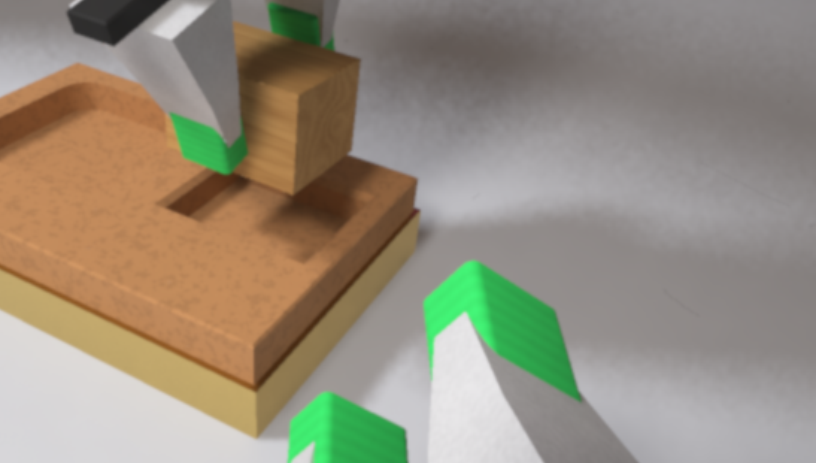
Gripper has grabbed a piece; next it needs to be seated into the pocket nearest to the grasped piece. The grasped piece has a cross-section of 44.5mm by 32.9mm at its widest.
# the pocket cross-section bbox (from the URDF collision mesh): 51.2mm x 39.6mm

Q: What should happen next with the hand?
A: It's lined up and straight, so guide it straight in.

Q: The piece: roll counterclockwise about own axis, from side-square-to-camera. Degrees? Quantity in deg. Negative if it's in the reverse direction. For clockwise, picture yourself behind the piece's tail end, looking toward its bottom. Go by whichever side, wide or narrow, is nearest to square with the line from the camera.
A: -34

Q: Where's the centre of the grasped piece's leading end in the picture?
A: (261, 149)

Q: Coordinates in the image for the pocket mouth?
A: (267, 200)

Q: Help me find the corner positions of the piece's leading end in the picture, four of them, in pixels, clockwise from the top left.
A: (167, 147), (234, 110), (351, 151), (293, 195)

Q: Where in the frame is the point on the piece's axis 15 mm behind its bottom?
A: (262, 103)

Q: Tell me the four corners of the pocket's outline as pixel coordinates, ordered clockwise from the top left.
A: (163, 203), (237, 150), (367, 197), (303, 259)

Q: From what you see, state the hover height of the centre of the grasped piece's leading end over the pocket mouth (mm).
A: 19.0

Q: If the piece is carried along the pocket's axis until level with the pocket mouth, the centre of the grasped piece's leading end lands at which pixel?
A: (261, 202)
